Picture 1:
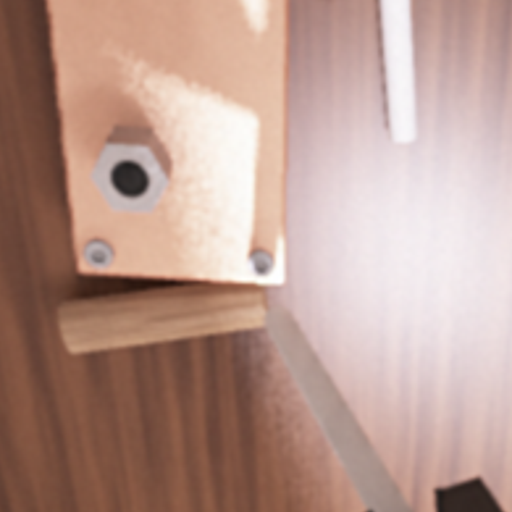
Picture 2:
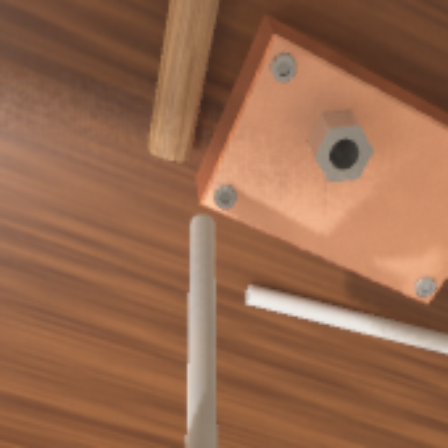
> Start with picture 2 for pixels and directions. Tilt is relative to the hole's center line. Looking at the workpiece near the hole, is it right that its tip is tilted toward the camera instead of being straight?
Yes
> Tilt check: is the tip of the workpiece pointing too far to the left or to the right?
right
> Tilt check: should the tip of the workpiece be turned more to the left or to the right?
left
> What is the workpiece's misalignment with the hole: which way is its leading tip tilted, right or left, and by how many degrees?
Right, 6.6 degrees
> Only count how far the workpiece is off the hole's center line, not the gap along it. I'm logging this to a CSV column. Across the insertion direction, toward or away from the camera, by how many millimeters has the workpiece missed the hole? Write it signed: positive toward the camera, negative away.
-3.7
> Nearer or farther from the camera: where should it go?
nearer
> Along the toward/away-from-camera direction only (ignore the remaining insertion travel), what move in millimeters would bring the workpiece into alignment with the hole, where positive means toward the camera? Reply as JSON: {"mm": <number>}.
{"mm": 3.7}
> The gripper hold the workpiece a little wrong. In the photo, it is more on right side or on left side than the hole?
Left side
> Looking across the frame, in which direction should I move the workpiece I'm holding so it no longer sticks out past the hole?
To the right.
